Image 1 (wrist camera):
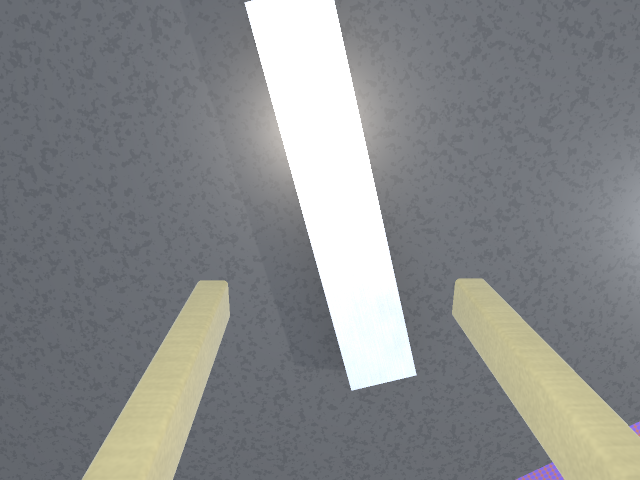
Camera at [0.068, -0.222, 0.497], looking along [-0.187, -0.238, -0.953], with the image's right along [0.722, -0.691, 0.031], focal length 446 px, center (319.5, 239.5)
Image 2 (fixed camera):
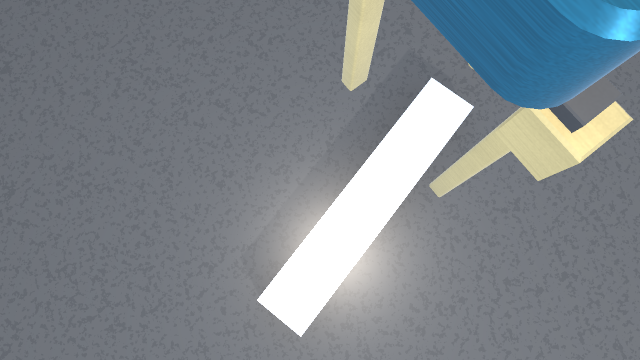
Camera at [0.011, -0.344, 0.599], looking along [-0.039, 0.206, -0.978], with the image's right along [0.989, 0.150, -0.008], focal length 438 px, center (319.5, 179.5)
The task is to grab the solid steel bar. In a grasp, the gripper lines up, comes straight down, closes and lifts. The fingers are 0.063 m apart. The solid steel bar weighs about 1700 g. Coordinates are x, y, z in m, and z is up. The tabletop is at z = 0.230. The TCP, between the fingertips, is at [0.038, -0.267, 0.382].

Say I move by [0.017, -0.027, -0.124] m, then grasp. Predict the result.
The fingers miss it, and close on air.

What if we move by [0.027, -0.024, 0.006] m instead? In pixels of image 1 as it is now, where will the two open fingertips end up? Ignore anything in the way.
[362, 300] and [591, 298]

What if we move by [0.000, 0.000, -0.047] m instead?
[249, 246] and [414, 245]
